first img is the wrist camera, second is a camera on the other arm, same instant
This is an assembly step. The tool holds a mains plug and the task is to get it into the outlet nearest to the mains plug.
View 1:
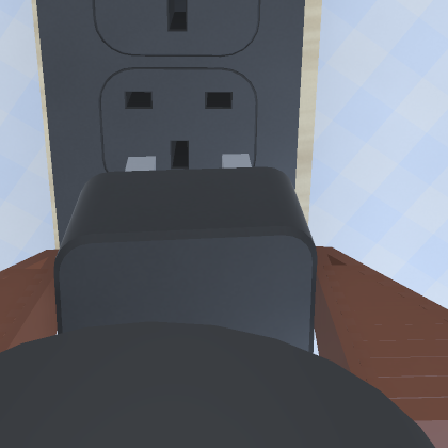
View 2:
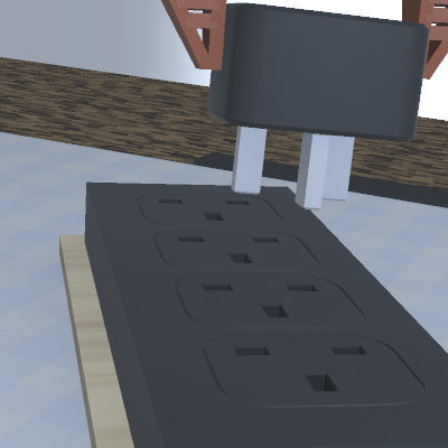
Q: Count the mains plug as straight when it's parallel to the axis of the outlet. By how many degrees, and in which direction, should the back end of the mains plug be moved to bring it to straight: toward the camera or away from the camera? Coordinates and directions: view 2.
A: 7°, toward the camera
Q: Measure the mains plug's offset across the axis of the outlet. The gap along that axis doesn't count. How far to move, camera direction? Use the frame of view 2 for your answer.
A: 3 mm away from the camera.
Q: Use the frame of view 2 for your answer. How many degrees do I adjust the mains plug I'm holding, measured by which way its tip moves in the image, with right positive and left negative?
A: 2°
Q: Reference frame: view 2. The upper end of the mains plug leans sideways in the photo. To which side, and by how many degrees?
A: Right, 2°
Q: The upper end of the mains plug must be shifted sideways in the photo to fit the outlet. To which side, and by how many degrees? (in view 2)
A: Left, 2°
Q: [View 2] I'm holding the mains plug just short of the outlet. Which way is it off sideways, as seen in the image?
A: Right.
